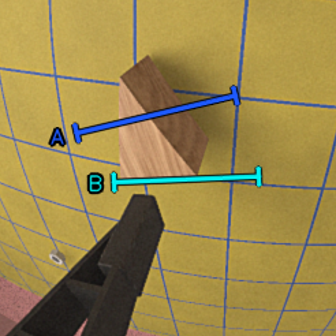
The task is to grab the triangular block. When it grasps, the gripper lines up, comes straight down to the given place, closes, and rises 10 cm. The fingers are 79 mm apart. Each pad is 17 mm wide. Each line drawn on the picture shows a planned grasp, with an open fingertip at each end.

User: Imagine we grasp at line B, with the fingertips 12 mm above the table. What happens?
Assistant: The fingers miss it, and close on air.
